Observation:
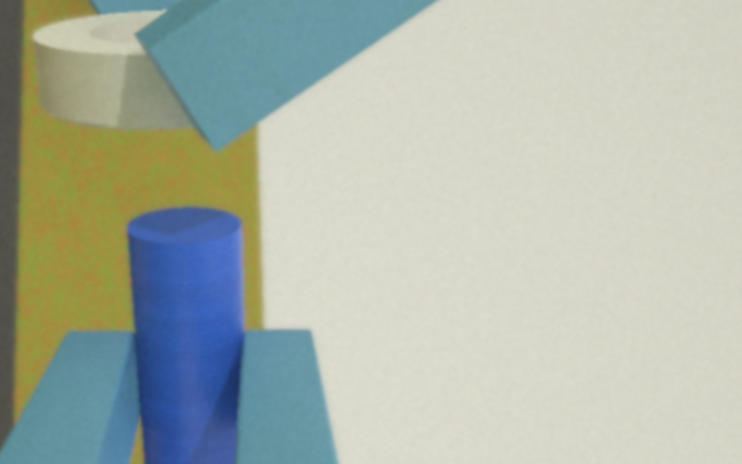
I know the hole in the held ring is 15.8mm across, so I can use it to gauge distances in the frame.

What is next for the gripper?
Shift the held ring 1.3 mm to the right and 6.2 mm toward the viewer. Then guide it straight on.
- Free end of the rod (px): (184, 224)
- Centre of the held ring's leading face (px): (166, 98)
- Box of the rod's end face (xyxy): [126, 206, 241, 243]
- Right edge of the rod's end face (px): (241, 222)
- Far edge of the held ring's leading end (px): (165, 73)
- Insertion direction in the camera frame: [0.02, 0.89, 0.45]
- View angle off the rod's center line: 71.5 degrees

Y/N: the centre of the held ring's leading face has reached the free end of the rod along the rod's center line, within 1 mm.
No
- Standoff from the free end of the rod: 12.4 mm
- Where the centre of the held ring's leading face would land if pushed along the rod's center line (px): (172, 207)
